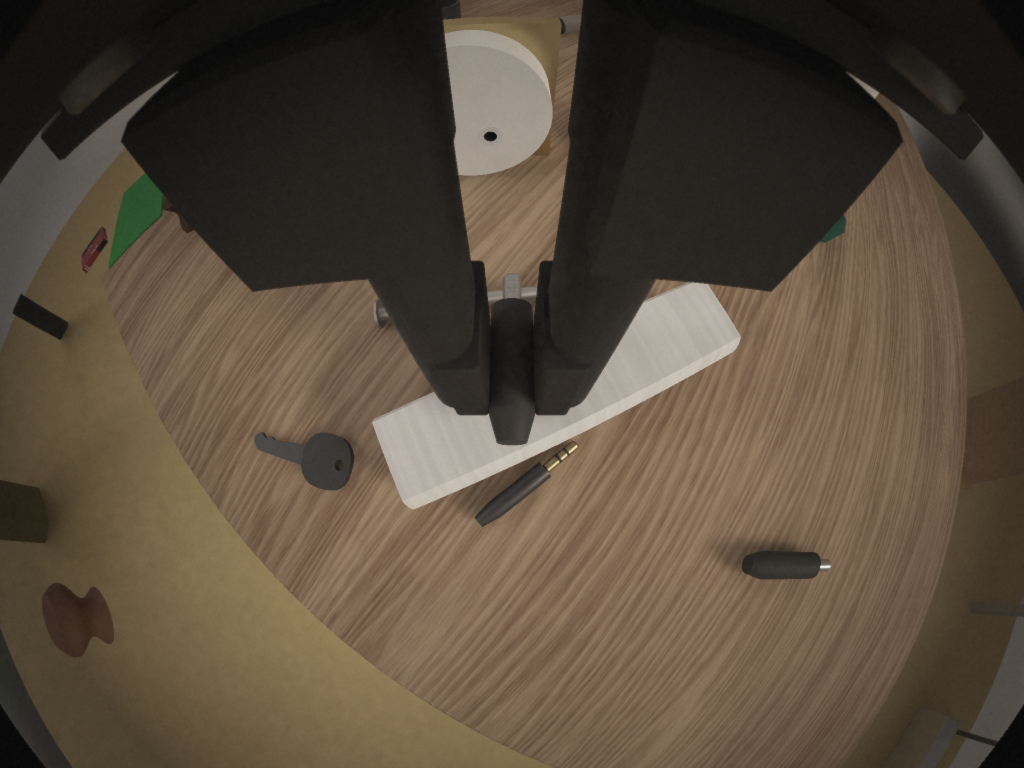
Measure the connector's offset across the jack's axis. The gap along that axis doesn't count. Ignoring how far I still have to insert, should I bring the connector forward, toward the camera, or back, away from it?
I should bring it back.
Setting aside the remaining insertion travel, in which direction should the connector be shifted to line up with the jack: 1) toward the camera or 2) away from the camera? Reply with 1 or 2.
2
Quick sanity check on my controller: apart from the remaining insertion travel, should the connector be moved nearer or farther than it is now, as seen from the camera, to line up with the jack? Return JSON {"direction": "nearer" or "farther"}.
{"direction": "farther"}
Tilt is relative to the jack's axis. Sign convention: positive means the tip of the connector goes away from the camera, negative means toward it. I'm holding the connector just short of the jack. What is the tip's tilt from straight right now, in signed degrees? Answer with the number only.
2.6
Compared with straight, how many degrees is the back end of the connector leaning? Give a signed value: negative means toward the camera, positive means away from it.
-2.6°
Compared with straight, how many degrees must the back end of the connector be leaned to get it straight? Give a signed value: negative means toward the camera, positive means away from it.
+2.6°
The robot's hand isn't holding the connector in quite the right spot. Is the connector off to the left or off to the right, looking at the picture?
It's off to the right.
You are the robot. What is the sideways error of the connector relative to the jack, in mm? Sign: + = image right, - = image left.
+8 mm
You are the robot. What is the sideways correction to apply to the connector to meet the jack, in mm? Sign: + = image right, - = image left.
-8 mm
